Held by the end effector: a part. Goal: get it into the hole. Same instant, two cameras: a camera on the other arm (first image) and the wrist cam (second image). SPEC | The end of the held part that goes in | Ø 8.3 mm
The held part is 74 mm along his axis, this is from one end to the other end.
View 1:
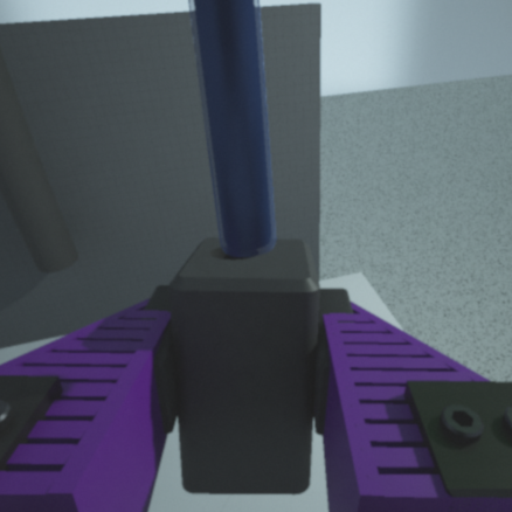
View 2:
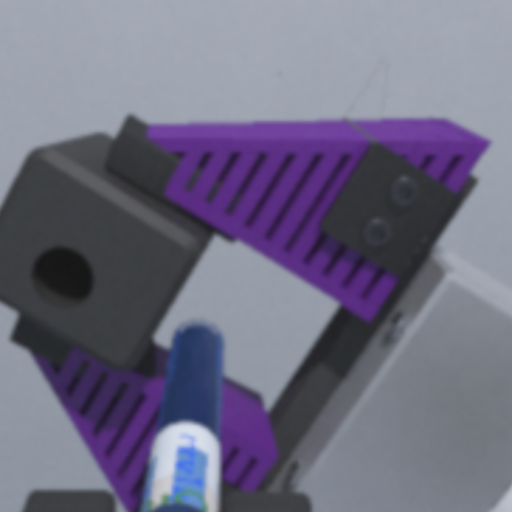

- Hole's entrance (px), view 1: [234, 252]
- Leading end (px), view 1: [248, 247]
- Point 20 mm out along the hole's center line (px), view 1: [232, 154]
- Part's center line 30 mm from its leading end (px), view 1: [225, 14]
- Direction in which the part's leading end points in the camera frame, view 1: [0.05, 0.91, 0.41]
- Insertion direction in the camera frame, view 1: [-0.02, 0.96, 0.29]
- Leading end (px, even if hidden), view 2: [198, 341]
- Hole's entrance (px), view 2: [62, 278]
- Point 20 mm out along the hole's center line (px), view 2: [29, 304]
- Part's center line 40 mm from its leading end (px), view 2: [184, 468]
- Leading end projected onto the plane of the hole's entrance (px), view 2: [203, 329]
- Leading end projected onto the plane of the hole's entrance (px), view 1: [249, 296]
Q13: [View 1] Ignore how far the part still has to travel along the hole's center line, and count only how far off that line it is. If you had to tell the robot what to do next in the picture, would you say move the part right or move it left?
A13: I'd say move it left.
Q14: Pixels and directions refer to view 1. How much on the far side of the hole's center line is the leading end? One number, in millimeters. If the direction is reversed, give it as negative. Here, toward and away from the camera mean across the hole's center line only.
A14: -24.3
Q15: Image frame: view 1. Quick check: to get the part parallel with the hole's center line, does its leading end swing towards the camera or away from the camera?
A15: Towards
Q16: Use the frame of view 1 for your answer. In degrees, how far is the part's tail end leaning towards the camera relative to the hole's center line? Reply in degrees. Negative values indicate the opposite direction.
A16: 7
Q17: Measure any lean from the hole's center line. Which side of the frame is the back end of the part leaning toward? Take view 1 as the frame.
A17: Left
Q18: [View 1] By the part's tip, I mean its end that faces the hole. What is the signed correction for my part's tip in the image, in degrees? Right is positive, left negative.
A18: -5°
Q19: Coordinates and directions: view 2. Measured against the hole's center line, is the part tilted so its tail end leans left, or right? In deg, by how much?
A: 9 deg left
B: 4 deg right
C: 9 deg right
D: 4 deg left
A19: B
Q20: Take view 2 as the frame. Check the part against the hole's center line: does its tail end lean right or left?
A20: Right
